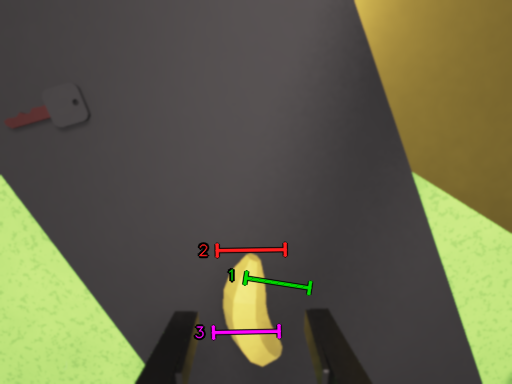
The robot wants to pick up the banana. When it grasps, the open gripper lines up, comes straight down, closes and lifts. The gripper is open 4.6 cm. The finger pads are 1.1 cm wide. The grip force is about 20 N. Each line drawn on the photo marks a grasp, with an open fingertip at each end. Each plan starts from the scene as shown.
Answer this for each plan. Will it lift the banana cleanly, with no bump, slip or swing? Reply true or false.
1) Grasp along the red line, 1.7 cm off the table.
false
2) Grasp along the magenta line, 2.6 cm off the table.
false
